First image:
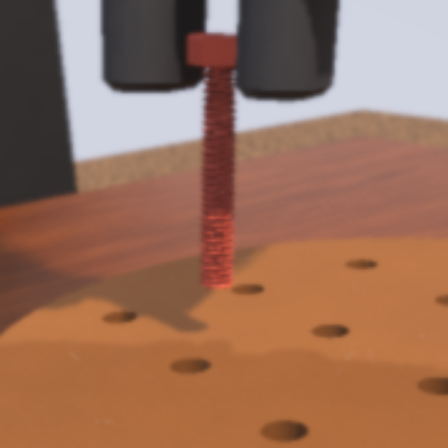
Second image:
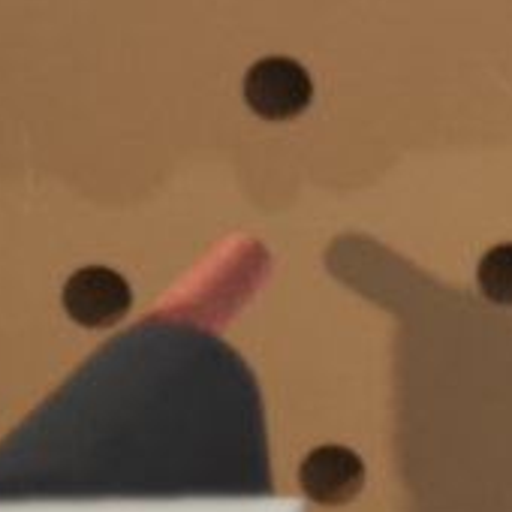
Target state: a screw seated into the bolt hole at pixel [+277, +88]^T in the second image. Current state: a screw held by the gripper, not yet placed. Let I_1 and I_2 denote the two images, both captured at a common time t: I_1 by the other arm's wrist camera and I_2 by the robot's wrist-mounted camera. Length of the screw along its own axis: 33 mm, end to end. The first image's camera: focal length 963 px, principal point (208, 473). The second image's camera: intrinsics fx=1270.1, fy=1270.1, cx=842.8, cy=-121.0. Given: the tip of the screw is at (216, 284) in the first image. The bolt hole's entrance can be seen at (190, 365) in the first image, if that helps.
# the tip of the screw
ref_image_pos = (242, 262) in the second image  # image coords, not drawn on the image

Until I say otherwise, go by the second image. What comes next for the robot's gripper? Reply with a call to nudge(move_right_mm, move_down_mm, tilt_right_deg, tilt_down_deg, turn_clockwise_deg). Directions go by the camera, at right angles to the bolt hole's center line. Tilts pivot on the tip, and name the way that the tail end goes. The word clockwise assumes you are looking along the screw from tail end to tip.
nudge(0.1, -11.5, 3, -4, 0)
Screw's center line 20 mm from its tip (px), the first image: (218, 140)
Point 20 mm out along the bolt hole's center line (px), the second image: (162, 170)
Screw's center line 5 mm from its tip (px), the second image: (211, 294)
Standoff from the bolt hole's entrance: 8.1 mm
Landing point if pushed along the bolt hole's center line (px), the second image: (283, 222)
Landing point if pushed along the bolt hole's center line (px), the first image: (218, 337)
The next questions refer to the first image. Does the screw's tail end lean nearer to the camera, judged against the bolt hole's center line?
No
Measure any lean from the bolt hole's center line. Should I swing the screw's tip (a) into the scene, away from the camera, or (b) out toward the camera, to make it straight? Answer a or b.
a
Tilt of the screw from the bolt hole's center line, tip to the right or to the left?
Left
